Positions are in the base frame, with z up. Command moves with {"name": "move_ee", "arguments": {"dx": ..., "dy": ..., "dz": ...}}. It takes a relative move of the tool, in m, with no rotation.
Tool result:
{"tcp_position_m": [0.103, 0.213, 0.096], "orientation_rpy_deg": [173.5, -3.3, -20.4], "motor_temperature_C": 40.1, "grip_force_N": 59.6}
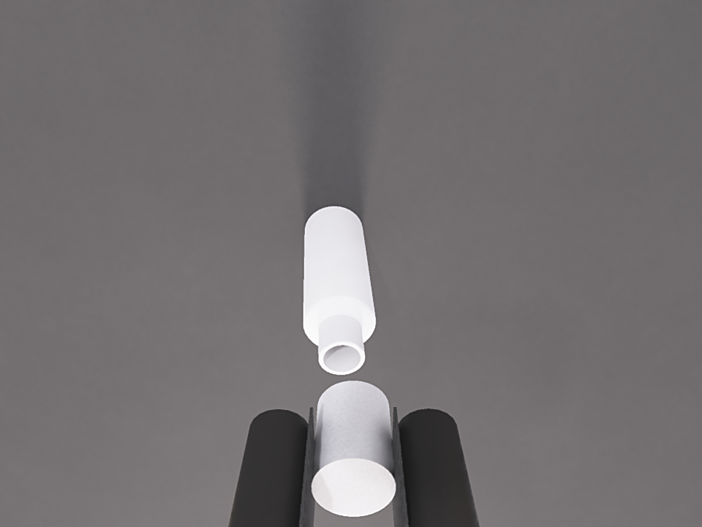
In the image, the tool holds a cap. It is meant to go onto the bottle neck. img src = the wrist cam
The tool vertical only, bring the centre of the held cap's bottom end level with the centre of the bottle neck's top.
{"name": "move_ee", "arguments": {"dx": 0.000, "dy": 0.000, "dz": -0.016}}
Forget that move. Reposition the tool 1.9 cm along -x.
{"name": "move_ee", "arguments": {"dx": -0.019, "dy": 0.000, "dz": 0.000}}
